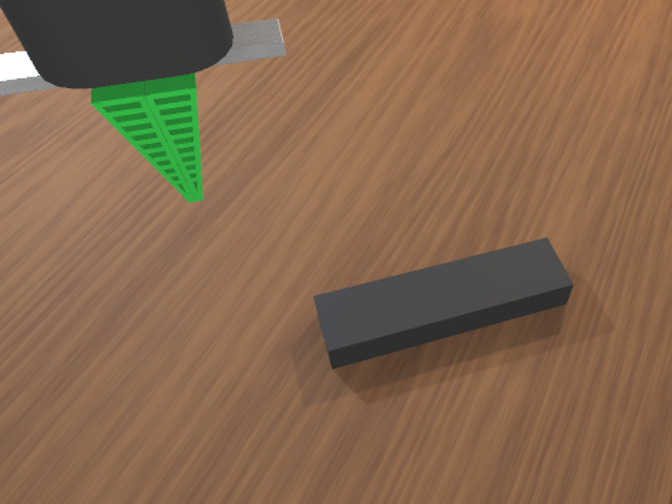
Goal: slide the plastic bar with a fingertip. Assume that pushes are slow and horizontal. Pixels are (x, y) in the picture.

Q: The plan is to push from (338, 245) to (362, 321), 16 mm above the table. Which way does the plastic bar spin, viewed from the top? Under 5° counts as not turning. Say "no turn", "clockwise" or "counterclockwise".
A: counterclockwise
